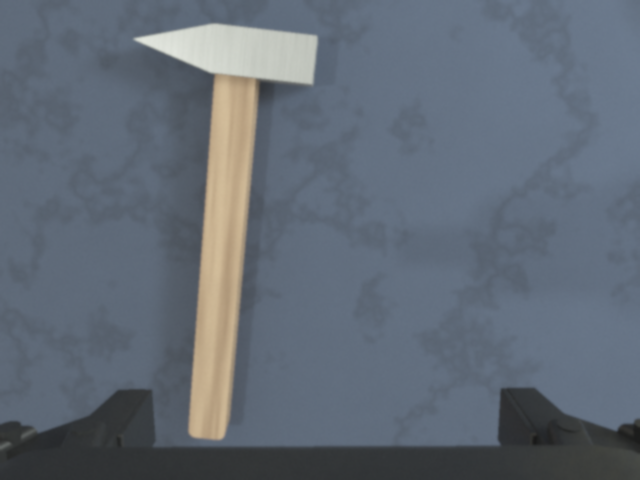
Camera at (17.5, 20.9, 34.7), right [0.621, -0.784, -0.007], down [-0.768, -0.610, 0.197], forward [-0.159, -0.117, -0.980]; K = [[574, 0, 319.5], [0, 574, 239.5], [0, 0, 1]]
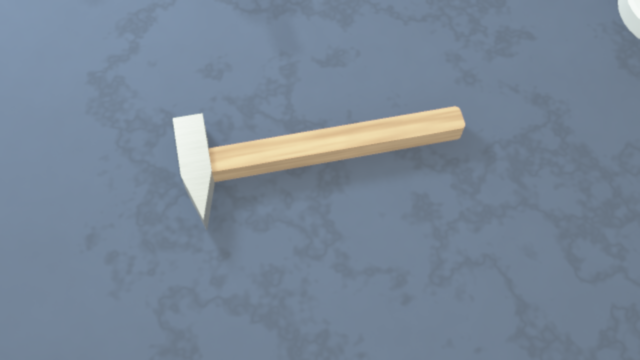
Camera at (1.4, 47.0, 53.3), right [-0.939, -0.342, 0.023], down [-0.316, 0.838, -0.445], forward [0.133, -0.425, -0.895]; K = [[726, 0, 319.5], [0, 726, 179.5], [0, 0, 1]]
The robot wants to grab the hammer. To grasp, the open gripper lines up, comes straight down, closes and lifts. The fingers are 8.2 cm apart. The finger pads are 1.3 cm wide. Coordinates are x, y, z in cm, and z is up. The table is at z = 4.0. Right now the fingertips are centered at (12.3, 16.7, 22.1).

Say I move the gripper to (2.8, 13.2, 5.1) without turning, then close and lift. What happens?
A finger hits the hammer on the way in.

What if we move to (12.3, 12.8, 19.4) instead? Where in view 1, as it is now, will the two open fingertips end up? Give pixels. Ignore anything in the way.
(289, 445) and (570, 444)

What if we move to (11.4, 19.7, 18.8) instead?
(85, 322) and (367, 321)
